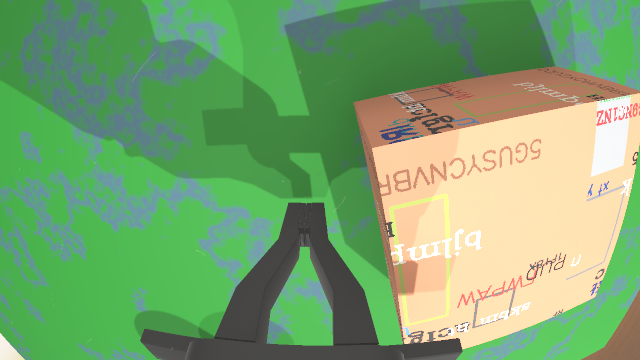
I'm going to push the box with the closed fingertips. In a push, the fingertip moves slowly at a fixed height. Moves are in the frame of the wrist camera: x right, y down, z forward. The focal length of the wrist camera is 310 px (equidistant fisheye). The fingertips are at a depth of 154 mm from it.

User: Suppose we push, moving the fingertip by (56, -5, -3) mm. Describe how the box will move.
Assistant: It slides along with almost no turn.
